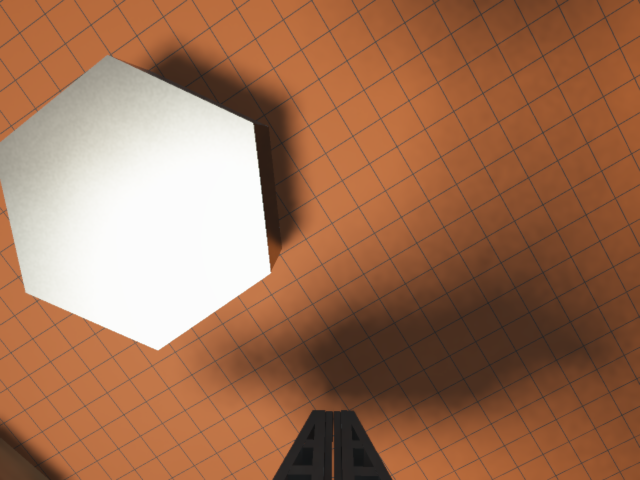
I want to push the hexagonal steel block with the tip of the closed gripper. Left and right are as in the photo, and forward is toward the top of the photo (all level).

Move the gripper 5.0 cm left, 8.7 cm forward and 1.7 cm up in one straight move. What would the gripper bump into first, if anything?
The hexagonal steel block

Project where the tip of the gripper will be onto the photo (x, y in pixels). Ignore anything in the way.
[97, 91]

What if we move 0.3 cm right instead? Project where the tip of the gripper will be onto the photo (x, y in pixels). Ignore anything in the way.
[345, 418]
